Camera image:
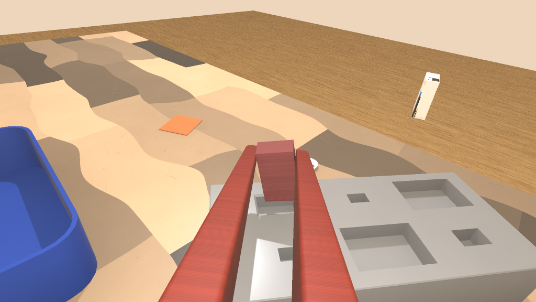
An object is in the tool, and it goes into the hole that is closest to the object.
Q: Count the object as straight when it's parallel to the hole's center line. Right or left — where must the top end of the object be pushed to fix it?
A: It must be pushed to the right.

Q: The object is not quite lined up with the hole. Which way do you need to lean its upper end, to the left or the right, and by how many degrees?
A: To the right, 11°

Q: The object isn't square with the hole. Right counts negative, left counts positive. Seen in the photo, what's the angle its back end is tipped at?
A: 11°

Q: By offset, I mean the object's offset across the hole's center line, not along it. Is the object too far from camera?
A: Yes

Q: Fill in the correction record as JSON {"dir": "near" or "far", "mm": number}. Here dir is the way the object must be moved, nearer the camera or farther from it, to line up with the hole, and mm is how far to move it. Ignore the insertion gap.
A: {"dir": "near", "mm": 4.4}

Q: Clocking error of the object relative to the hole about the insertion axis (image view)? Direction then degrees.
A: CW 14 deg

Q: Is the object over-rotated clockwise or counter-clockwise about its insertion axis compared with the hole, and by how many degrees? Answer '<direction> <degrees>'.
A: clockwise 14

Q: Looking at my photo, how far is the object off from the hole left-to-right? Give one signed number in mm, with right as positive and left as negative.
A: +2.1 mm

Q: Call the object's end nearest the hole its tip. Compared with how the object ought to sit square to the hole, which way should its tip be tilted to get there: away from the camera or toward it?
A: Toward it

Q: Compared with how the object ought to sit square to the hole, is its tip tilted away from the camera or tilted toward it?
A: Away from the camera
